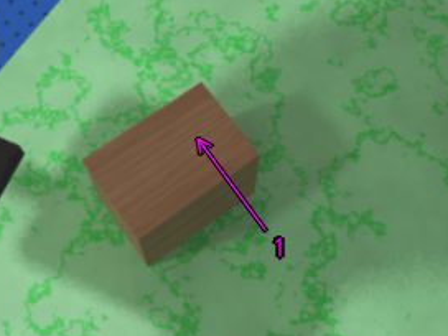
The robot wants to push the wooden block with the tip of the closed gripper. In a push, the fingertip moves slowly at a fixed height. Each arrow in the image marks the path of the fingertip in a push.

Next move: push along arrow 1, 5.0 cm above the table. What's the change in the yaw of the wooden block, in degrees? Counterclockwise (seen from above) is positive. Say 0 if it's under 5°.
48
